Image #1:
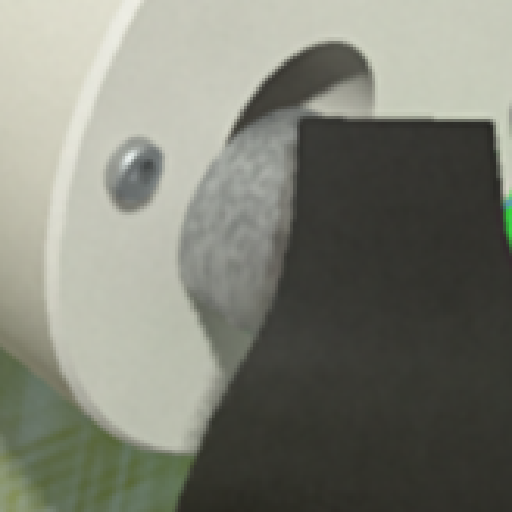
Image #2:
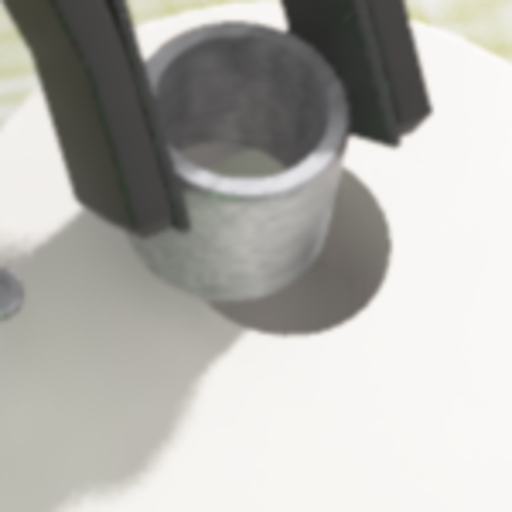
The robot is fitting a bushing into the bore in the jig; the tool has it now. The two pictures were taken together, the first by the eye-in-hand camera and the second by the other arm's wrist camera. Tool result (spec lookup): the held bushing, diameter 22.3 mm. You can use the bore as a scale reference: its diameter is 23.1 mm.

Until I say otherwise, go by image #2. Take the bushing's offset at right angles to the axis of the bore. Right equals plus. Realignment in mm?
6.9 mm
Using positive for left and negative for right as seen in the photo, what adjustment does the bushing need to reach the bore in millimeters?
-6.9 mm
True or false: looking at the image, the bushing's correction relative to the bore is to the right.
True
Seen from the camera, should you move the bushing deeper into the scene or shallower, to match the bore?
Shallower
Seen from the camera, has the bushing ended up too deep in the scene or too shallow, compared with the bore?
Too deep
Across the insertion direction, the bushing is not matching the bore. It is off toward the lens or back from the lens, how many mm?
Back from the lens, 1.7 mm.
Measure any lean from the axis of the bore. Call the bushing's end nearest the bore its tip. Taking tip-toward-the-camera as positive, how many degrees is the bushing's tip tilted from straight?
4 degrees
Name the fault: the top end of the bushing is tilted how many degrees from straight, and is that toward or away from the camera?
4 degrees away from the camera
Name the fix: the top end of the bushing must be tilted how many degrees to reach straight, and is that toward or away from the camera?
4 degrees toward the camera
